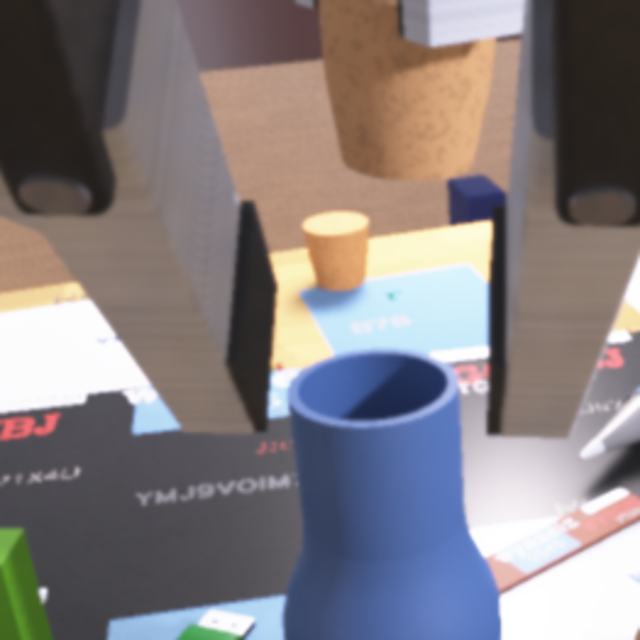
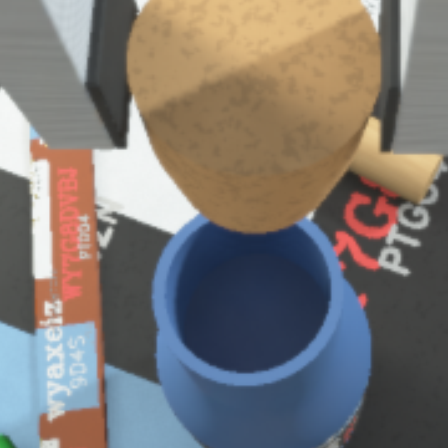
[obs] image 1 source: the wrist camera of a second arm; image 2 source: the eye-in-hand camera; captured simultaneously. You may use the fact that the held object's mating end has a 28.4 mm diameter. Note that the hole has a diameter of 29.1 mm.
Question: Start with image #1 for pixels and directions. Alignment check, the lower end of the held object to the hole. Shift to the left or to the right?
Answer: Left

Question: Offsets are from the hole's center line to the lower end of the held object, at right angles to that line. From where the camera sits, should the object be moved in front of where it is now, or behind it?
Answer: in front

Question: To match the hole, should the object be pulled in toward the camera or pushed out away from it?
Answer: Pulled in

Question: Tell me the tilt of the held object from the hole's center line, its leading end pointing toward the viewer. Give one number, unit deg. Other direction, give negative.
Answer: -2

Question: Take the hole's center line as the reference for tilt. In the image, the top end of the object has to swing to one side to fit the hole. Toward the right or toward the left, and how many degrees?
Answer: Toward the left, 4°

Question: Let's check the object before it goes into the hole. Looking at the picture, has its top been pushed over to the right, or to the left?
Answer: Right

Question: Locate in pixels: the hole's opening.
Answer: (373, 385)

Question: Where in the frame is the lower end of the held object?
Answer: (407, 159)

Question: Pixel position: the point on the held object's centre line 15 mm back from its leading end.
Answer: (408, 73)

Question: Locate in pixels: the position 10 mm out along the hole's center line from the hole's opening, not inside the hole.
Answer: (369, 338)

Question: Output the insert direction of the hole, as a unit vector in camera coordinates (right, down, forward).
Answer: [0.03, 0.87, 0.49]

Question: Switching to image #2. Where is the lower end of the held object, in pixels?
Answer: (255, 155)

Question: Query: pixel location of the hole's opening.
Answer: (248, 289)

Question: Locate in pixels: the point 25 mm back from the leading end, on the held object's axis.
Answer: (256, 74)

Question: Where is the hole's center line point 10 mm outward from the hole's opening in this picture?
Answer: (244, 275)

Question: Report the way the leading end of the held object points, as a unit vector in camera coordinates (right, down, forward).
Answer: [-0.08, 0.40, 0.91]

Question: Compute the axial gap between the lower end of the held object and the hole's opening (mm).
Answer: 43.8 mm

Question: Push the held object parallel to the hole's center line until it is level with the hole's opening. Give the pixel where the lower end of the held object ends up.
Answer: (270, 241)

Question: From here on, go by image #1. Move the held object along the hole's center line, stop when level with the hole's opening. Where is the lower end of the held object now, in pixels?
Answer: (421, 380)
